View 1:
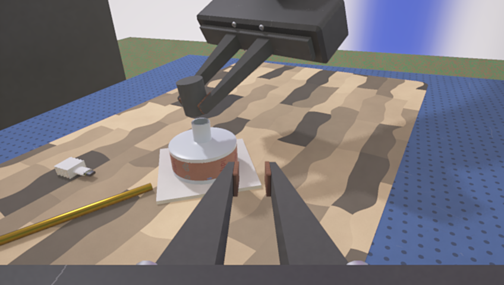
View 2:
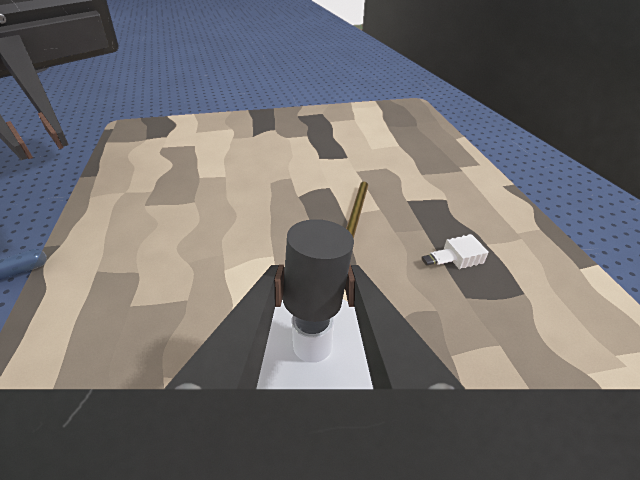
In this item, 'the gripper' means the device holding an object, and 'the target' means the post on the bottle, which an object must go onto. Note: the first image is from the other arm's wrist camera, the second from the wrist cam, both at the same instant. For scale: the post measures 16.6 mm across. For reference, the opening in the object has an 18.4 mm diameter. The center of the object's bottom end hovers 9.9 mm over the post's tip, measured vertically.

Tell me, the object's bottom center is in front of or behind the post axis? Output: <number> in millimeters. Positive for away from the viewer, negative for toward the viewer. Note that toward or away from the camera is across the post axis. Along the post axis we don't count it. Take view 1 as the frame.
-1.1
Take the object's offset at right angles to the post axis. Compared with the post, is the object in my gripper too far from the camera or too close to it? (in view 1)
It's too close to the camera.
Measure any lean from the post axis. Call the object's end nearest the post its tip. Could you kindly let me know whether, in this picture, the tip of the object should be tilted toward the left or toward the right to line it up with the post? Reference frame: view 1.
The tip should be tilted toward the left.
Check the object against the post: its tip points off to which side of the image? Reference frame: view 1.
Right
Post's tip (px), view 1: [200, 121]
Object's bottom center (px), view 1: [197, 111]
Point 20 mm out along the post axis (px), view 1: [198, 100]
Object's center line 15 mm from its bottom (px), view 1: [193, 95]
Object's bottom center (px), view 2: [312, 299]
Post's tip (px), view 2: [312, 319]
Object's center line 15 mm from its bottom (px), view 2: [316, 269]
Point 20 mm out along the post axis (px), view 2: [312, 285]
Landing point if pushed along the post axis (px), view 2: [312, 315]
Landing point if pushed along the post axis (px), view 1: [199, 122]
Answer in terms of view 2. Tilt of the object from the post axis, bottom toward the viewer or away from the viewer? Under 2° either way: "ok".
Toward
